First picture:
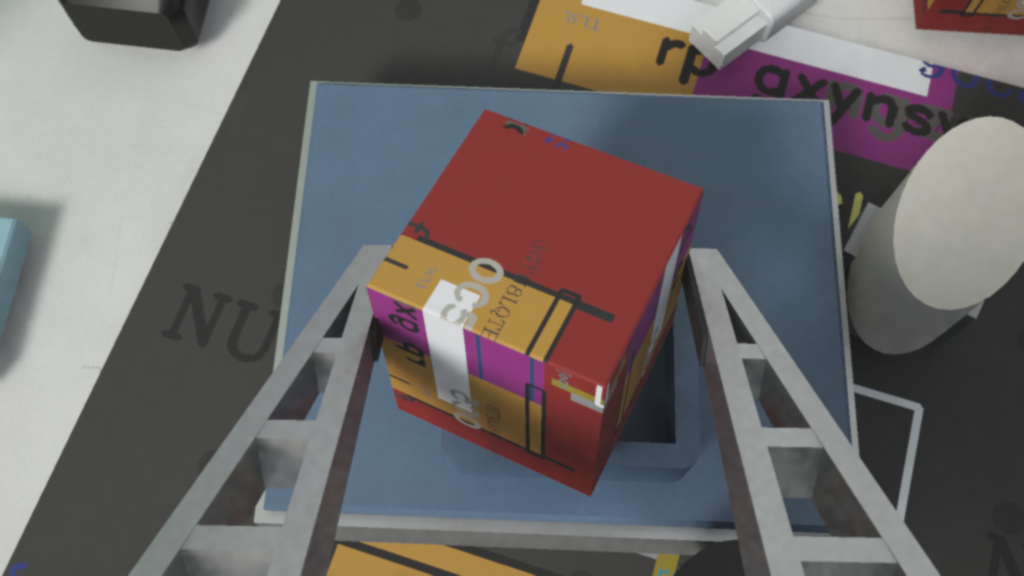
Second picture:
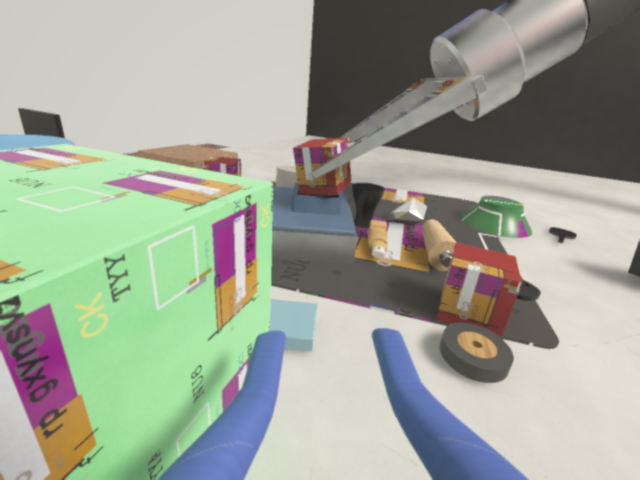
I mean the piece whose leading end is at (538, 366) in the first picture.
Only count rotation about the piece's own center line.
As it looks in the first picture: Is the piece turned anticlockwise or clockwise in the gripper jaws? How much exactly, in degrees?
25 deg clockwise
